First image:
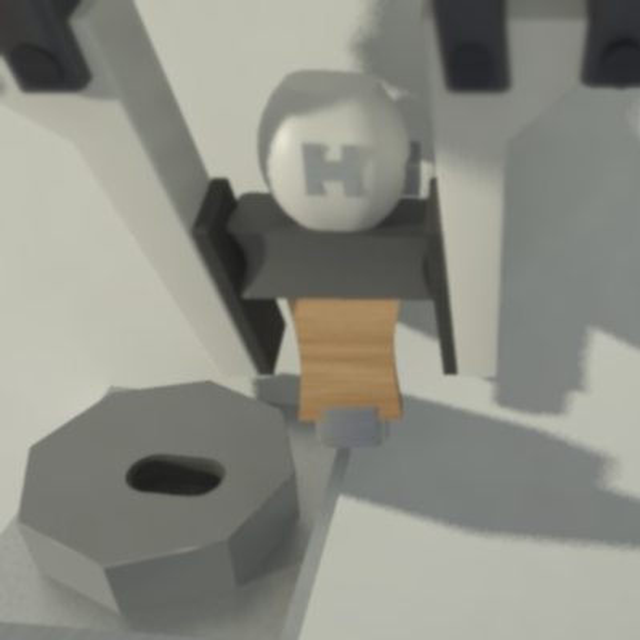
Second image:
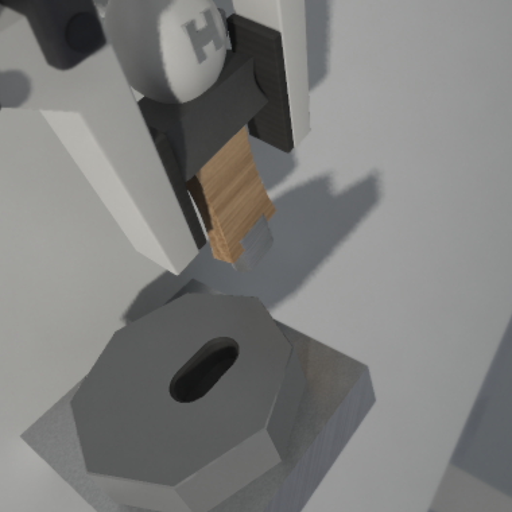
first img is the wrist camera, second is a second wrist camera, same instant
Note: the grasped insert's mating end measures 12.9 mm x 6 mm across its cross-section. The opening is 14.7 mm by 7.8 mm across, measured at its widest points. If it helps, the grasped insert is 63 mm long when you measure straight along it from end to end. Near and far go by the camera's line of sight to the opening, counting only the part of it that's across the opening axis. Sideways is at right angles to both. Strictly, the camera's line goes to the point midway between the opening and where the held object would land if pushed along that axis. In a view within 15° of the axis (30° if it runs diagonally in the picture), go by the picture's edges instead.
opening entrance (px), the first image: [176, 474]
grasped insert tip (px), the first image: [353, 436]
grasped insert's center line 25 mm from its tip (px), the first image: [346, 325]
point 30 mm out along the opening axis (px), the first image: [140, 330]
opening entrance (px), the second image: [205, 368]
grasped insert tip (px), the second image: [254, 253]
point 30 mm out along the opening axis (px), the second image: [146, 262]
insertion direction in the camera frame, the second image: [0.16, 0.76, 0.63]
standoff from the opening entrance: 2.1 mm
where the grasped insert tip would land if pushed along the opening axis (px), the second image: [256, 259]
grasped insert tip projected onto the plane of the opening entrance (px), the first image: [353, 445]
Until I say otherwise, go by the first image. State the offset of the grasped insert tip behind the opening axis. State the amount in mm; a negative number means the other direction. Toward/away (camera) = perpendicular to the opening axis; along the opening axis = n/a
+0.9
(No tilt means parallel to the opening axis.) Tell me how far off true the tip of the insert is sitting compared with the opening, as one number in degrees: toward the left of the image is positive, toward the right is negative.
-2°
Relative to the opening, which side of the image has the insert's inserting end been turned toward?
Right
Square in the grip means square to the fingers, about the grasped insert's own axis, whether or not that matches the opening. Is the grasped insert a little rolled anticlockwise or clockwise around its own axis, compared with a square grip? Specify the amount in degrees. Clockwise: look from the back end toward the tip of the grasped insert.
anticlockwise, 7 deg
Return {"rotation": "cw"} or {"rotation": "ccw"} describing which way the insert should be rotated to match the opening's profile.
{"rotation": "cw"}
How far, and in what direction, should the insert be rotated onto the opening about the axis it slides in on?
8 degrees clockwise
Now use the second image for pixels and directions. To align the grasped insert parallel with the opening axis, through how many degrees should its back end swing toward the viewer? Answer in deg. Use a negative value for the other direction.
-1
